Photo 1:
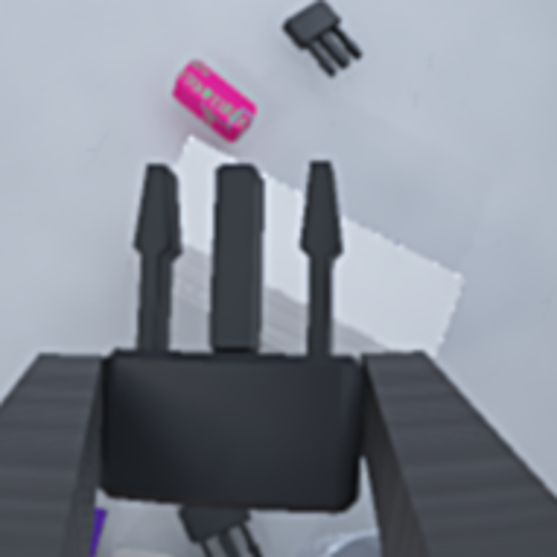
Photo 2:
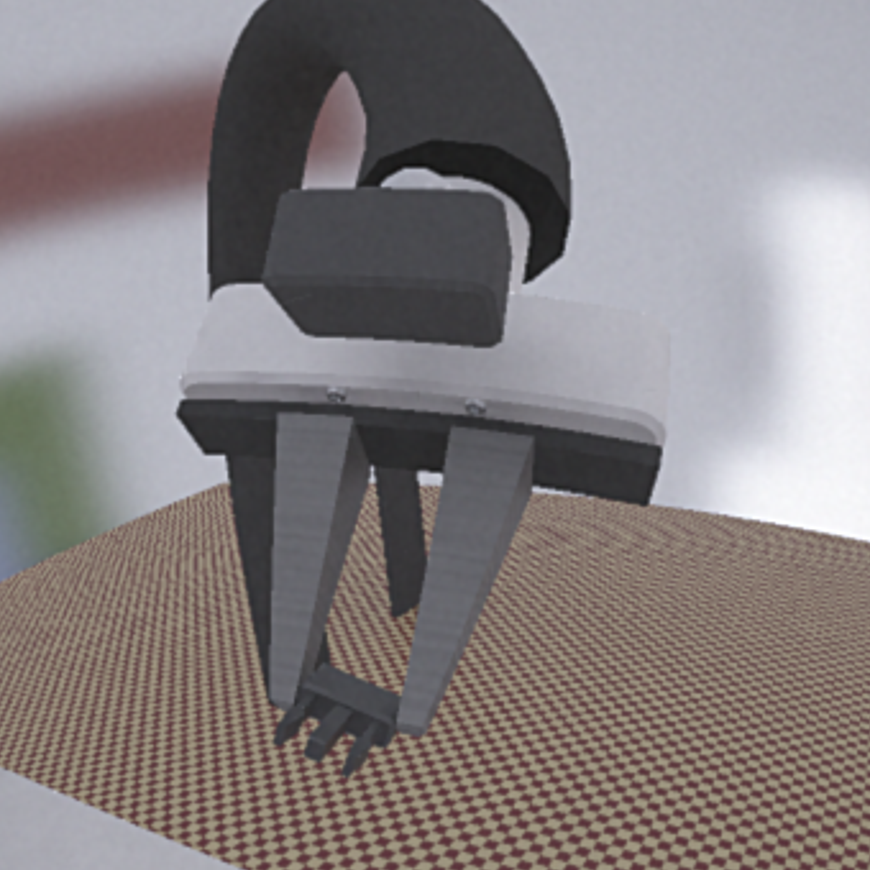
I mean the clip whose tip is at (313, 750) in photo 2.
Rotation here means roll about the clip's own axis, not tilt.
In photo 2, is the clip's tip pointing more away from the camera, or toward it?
Toward

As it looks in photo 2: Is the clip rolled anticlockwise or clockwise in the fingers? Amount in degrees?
13.4 degrees clockwise
